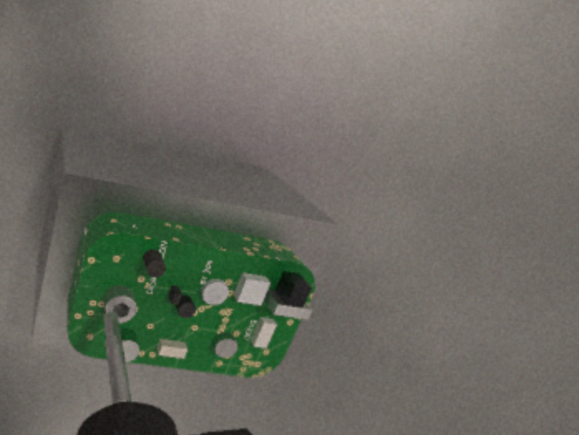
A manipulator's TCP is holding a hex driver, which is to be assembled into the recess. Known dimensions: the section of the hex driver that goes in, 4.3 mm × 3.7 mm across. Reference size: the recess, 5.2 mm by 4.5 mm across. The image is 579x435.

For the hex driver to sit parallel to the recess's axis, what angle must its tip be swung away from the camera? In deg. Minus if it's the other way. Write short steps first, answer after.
If it were straight, the hex driver would be seen about 35° from end-on
It's seen about 38° from end-on
Its tail end leans 38 - 35 = 3° further from the camera, so its tip points nearer to the camera
Answer: 3

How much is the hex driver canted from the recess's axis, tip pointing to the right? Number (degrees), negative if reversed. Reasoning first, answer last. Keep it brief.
Tip at (110, 317)
30 mm back along its center line: (122, 405)
If it were straight, that would be at (124, 398)
The difference has a component of 3.4 px to the left
At about 4.72 px/mm, that's 3.4 / 4.72 = 0.7 mm
Its tail end leans asin(0.7 / 30) = 1° that way, so its tip points to the right
Answer: 1

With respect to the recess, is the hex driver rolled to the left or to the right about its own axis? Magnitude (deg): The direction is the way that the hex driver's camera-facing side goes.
Can't tell exactly from this view: probably between 39° left and 9° left. I'd look again from closer, or from another side.

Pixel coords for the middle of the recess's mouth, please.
(121, 310)

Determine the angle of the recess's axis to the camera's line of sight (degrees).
34

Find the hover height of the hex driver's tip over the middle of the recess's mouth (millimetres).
3.4

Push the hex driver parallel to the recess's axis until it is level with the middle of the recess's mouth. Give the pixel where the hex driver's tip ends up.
(109, 309)

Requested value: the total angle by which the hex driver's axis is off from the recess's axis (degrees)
4
